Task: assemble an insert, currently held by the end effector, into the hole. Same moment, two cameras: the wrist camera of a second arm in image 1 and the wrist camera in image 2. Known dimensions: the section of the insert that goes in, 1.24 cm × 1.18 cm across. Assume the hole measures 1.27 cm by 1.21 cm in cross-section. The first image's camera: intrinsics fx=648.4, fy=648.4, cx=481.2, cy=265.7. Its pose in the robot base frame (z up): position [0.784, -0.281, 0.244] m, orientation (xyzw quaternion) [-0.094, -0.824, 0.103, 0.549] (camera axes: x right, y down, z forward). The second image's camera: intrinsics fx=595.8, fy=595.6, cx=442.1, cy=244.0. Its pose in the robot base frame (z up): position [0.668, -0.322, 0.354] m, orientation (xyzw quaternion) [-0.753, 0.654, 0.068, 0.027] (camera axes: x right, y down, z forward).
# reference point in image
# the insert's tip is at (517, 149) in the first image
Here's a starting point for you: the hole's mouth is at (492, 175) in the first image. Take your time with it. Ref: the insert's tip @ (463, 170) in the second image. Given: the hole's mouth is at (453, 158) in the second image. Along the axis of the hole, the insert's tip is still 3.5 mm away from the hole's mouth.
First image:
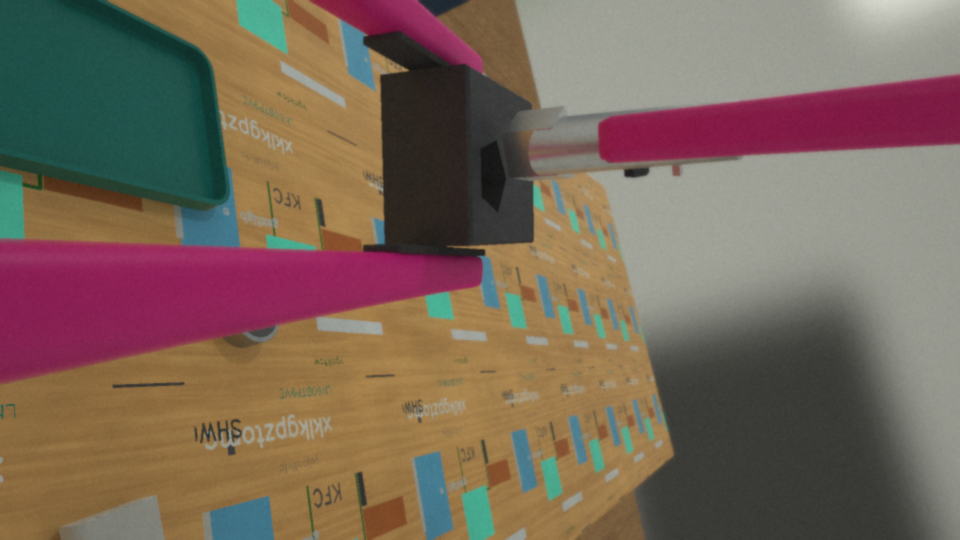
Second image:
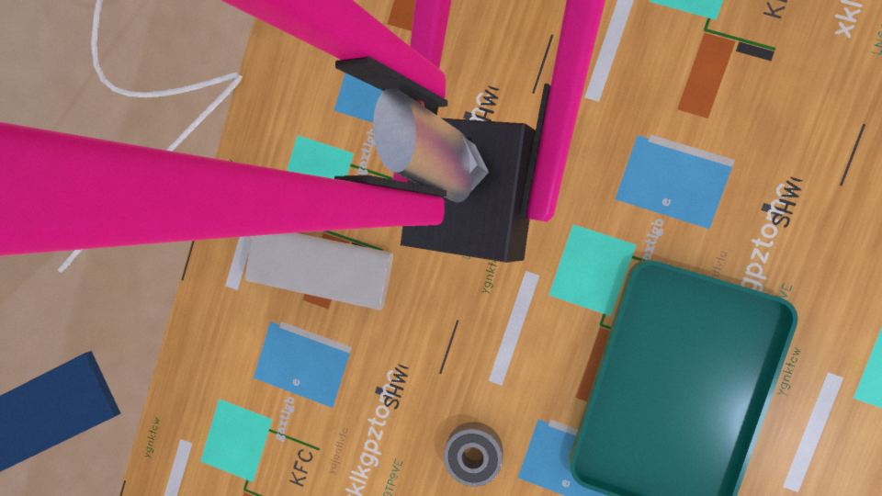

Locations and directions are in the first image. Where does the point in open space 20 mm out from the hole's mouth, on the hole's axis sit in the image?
(609, 168)

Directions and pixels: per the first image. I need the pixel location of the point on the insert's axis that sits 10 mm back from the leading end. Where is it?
(571, 144)

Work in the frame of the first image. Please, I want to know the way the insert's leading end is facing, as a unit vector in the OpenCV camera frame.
[-0.88, 0.00, 0.47]

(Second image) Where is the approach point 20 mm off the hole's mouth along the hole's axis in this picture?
(417, 147)

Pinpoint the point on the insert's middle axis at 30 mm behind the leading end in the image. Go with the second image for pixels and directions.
(409, 138)

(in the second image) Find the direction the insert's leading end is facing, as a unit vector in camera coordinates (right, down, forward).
[0.38, 0.09, 0.92]

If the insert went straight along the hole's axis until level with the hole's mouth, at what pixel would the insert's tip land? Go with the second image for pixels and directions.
(469, 171)

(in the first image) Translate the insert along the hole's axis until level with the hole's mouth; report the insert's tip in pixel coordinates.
(498, 150)

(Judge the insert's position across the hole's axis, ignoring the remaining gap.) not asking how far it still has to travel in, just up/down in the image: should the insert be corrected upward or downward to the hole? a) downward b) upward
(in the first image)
a

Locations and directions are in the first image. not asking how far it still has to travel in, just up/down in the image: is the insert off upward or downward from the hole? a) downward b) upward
b

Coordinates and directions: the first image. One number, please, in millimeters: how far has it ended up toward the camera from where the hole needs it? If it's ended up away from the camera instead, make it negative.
-3.4 mm

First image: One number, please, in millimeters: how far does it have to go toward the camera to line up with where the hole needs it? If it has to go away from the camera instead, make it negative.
+3.4 mm

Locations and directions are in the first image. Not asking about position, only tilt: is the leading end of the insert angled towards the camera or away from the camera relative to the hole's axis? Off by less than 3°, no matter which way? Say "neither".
away

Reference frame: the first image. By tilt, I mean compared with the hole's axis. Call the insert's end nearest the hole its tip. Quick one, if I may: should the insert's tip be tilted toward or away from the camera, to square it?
Toward

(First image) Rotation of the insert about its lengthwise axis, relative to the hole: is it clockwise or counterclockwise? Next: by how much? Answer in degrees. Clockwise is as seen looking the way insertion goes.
counterclockwise, 18°

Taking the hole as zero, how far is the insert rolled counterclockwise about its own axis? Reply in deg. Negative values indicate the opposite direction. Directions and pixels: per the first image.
+18
